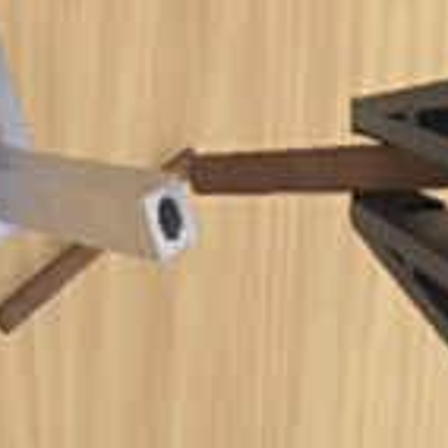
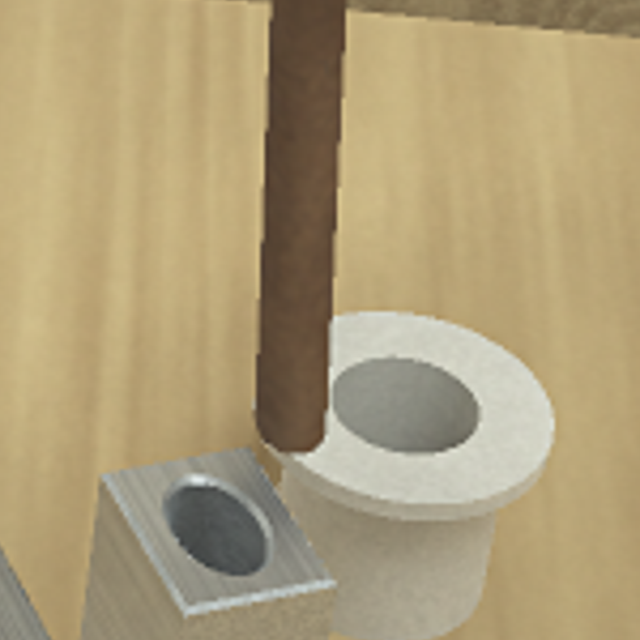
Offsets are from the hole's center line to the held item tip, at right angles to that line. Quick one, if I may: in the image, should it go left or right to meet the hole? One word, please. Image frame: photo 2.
left
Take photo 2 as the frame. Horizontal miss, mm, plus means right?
4 mm
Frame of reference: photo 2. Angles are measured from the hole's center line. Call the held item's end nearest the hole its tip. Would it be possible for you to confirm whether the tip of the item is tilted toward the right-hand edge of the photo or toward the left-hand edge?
It is tilted toward the right-hand edge.
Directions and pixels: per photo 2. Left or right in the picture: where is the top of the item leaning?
Left
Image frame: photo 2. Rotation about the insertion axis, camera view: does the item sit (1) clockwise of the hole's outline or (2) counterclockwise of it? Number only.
1
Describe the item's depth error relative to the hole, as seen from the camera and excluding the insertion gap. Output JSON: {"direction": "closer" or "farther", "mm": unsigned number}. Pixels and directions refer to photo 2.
{"direction": "farther", "mm": 9}
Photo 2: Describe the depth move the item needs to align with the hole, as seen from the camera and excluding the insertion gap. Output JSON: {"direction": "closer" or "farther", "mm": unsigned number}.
{"direction": "closer", "mm": 9}
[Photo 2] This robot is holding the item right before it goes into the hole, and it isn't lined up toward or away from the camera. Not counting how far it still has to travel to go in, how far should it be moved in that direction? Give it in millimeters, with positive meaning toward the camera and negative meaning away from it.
+9 mm
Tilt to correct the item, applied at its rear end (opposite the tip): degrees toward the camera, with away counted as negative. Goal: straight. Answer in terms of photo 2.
7°
